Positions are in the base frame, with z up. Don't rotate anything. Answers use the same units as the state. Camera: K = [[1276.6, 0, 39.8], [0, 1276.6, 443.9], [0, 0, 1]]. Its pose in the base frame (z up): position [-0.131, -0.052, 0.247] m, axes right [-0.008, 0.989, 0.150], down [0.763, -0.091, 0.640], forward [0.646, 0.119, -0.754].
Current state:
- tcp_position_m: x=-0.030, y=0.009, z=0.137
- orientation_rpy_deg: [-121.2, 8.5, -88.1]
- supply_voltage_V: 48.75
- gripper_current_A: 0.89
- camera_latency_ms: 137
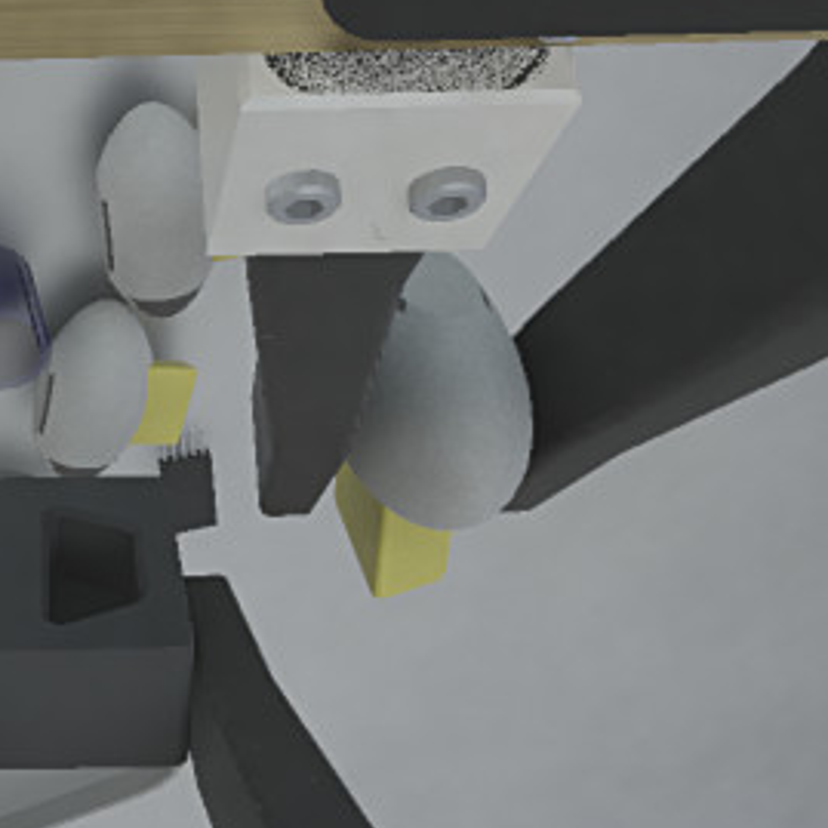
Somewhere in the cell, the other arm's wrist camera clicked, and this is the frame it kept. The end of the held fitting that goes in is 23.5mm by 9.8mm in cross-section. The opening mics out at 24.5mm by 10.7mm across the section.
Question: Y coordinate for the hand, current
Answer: 0.009
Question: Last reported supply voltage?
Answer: 48.75 V
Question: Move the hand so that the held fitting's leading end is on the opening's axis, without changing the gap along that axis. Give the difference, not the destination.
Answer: x=0.001, y=-0.036, z=-0.004
